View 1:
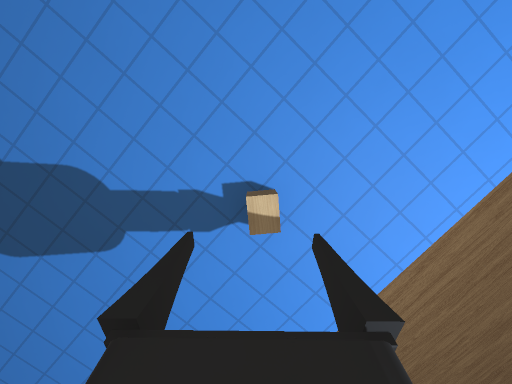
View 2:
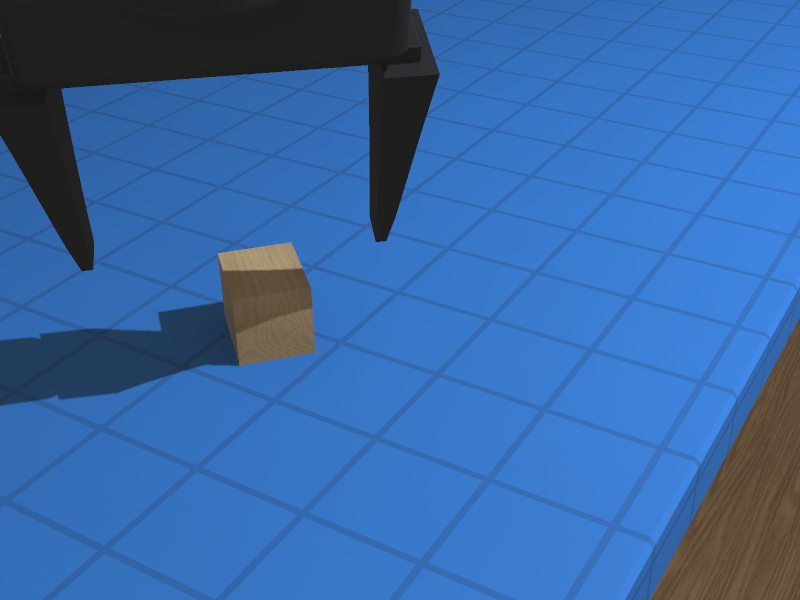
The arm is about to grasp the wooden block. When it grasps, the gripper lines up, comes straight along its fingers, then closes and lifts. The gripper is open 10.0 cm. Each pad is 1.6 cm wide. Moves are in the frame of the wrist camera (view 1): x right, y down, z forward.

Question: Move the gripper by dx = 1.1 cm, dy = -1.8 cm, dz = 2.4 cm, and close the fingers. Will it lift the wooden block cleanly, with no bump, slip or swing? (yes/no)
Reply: yes

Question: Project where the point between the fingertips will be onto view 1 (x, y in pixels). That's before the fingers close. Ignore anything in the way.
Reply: [265, 214]

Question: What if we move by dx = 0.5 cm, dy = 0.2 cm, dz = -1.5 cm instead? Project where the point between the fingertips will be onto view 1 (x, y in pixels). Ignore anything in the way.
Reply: [259, 246]

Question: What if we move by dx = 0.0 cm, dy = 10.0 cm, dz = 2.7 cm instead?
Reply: [253, 335]

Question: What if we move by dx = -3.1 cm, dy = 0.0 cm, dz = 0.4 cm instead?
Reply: [217, 238]

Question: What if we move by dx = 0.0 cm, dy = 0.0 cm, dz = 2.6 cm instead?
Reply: [253, 233]
